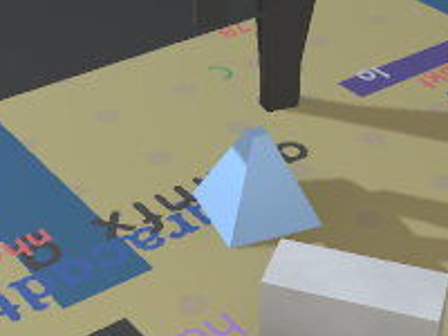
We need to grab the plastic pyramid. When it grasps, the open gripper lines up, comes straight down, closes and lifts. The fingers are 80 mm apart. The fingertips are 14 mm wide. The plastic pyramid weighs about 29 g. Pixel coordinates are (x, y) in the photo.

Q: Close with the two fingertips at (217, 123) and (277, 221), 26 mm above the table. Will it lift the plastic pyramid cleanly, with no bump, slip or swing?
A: Yes.
